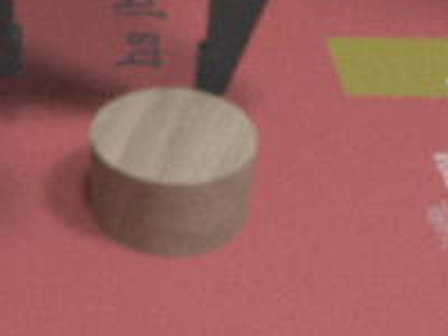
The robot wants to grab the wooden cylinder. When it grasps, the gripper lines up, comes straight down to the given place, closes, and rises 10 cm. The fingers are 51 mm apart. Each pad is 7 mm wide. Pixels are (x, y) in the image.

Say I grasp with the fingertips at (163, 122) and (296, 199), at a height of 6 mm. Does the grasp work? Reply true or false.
false
